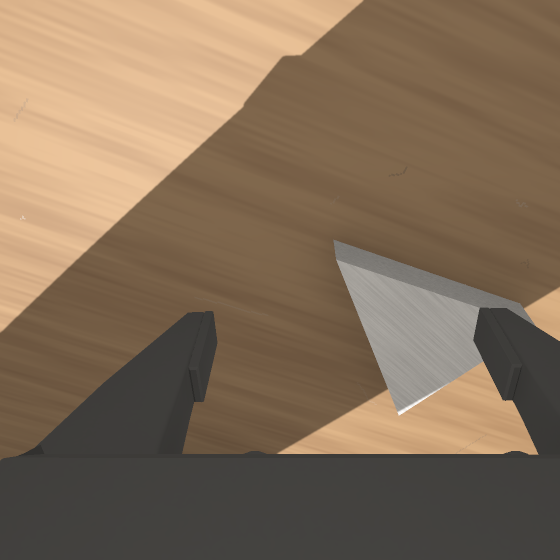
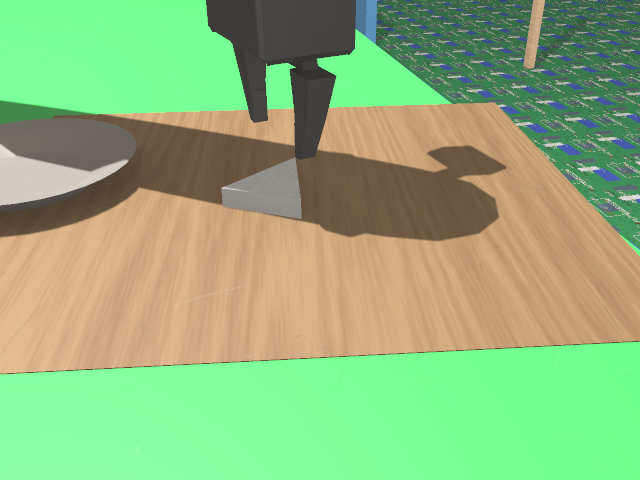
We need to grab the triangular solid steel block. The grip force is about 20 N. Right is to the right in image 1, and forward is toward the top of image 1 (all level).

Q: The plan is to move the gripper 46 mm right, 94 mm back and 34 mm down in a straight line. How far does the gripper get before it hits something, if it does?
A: About 94 mm
